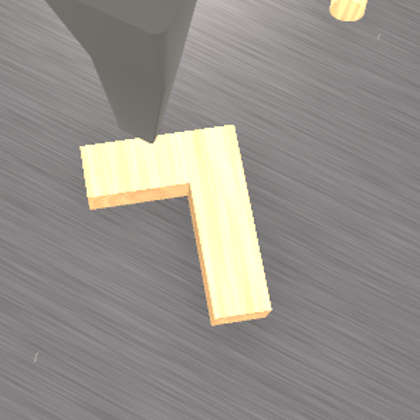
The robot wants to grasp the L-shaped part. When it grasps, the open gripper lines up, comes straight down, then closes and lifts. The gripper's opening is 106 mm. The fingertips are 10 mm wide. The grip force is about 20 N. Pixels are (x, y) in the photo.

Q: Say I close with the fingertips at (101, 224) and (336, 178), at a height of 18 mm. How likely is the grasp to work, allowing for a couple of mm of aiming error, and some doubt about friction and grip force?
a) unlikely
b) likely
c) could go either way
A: a
